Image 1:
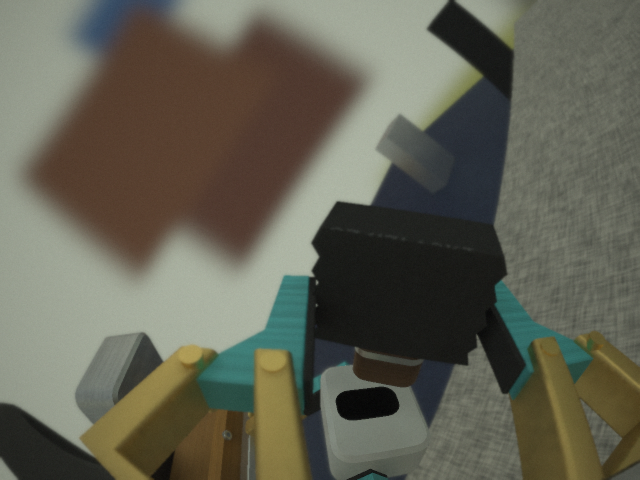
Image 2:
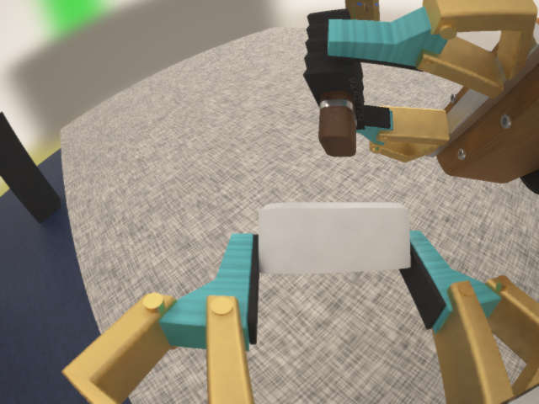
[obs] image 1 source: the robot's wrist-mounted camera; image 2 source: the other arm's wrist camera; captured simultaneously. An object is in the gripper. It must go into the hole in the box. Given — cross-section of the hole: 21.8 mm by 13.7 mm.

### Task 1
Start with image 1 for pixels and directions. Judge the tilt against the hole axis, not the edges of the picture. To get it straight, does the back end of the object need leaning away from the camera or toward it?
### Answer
Away from the camera

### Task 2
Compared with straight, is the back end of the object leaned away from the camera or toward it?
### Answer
Toward the camera
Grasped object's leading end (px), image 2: (338, 147)
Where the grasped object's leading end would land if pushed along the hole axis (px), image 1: (377, 412)
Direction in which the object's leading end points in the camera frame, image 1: [-0.01, 0.86, 0.50]
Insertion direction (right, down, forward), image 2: [0.00, 0.98, -0.18]
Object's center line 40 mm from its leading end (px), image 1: (409, 256)
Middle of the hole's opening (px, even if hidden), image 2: (329, 210)
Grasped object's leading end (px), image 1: (385, 370)
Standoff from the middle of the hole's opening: 22 mm
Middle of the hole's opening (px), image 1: (367, 403)

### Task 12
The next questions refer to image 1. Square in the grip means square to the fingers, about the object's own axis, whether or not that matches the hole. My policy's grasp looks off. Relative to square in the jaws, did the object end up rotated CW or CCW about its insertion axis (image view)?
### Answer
CW

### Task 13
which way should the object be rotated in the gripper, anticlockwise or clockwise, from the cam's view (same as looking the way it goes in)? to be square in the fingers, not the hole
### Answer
anticlockwise

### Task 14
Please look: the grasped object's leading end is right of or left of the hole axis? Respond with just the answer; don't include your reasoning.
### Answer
Right

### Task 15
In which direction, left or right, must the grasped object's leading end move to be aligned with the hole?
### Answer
Left
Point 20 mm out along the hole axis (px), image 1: (373, 363)
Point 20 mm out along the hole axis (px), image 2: (325, 148)

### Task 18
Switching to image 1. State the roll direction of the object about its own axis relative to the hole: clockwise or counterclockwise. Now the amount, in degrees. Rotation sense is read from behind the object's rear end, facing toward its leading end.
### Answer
Clockwise, 23 degrees

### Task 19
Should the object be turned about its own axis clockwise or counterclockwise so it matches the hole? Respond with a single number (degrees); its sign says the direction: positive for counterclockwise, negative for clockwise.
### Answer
23
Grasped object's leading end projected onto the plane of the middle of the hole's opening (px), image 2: (342, 211)

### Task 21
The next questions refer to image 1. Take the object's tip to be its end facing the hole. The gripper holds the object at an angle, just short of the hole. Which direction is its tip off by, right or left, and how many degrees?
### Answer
Left, 2 degrees

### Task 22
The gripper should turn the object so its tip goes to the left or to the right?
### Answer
So the tip goes to the right.
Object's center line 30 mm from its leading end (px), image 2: (339, 75)

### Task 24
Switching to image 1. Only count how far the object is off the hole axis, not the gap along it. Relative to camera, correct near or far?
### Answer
Far

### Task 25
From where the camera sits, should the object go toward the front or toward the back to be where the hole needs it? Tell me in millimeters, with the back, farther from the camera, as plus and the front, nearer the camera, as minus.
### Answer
+4 mm
